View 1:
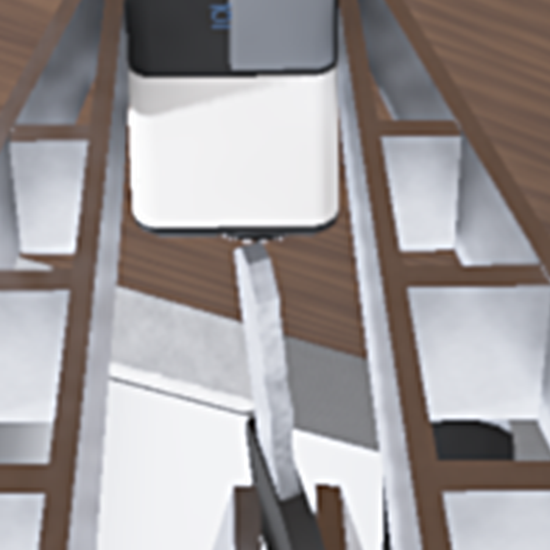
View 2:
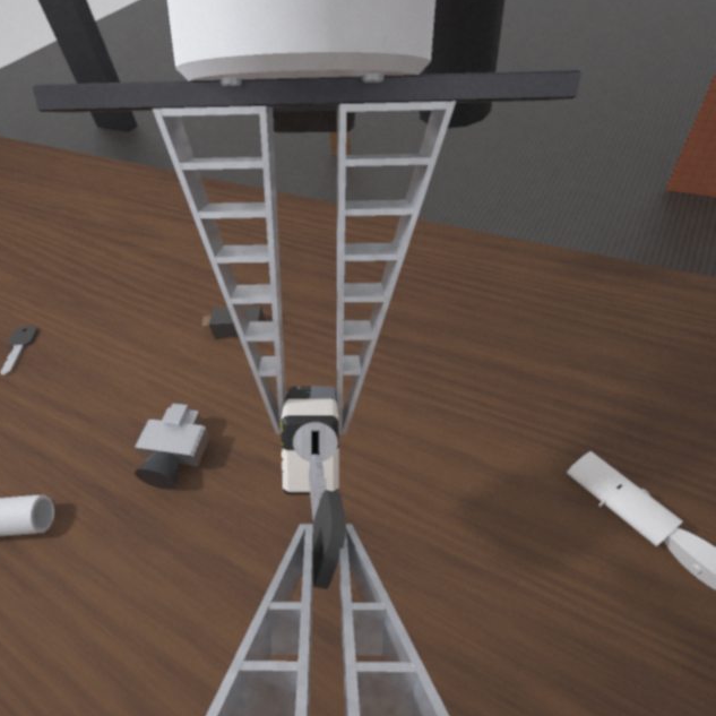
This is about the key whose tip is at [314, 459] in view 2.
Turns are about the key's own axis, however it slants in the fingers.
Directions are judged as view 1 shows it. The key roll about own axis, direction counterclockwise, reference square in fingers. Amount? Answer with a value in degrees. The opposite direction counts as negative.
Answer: 16
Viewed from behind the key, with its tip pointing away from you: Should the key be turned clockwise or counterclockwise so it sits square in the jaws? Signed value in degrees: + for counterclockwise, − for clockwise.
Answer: 16
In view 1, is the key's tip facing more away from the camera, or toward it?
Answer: toward
